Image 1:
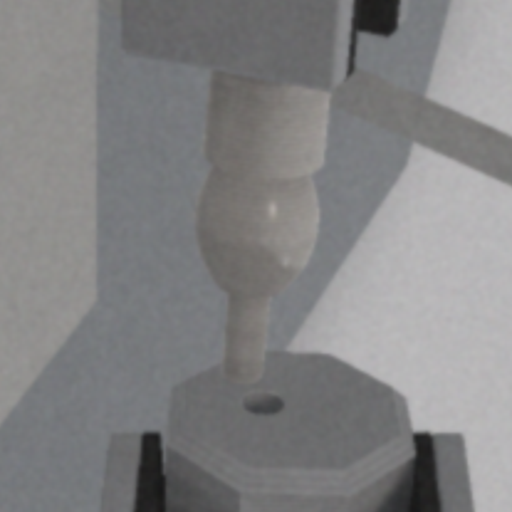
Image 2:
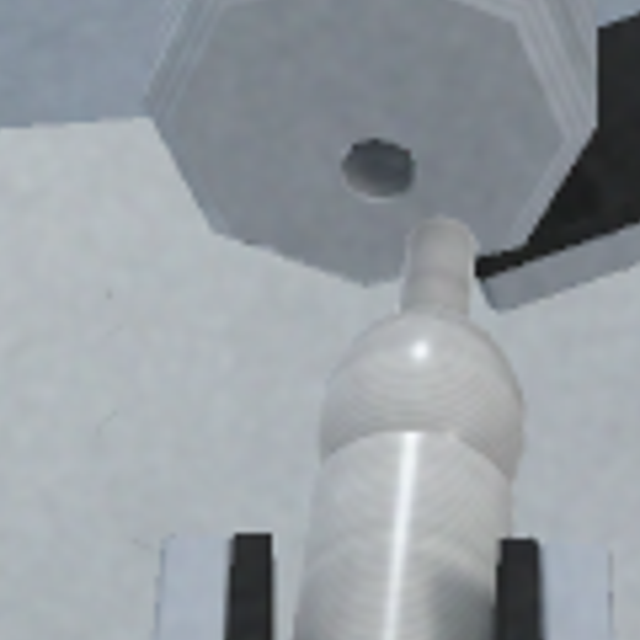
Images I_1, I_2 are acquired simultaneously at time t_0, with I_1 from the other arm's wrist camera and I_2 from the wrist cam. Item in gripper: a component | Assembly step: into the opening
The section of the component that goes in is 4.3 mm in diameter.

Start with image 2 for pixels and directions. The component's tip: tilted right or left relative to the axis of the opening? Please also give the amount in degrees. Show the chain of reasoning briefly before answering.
Tip at [441, 243]
30 mm back along its center line: [403, 582]
If it were straight, that would be at [419, 591]
The difference has a component of 16.7 px left
At about 18.53 px/mm, that's 16.7 / 18.53 = 0.9 mm
Its tail end leans asin(0.9 / 30) = 2° that way, so its tip points right
So: Right, 2°

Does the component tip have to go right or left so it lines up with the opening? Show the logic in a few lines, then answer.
Tip at [441, 243], opening at [377, 171]
Gap along the axis ≈ 5.7 mm
Pushed straight in, it lands at [445, 187]
Its miss has a component of 68.9 px right
Scale that way ≈ 15.75 px/mm
Offset = 68.9 / 15.75 = 4.4 mm
So: Left

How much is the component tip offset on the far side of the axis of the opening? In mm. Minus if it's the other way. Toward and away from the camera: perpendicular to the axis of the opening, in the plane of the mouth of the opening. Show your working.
Image 2: tip at [441, 243], opening at [377, 171]
Image 1: tip at [241, 373], opening at [263, 401]
Let g be the gap along the axis, d the offset away from image 2's camera, and s the offset to the right in image 2
s ≈ 4.4 mm
In image 2 it looks 4.1 mm out along the axis: 0.61 g + 0.79 d - 0.02 s = 4.1
In image 1 it looks -2.4 mm across the axis (right is positive): -0.93 d - 0.37 s = -2.4
Solving: g = 5.8 mm, d = 0.8 mm
So: 0.8
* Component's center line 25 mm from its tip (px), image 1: [263, 147]
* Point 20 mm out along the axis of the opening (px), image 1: [274, 235]
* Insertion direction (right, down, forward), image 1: [-0.08, 0.84, 0.53]
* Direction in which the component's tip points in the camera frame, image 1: [-0.11, 0.85, 0.51]
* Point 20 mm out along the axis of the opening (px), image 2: [357, 380]
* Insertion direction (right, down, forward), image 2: [0.03, -0.69, 0.72]
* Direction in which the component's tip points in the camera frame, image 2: [0.06, -0.67, 0.74]
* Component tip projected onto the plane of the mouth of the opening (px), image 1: [239, 419]

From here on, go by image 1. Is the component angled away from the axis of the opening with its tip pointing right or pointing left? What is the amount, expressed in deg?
Left, 2°
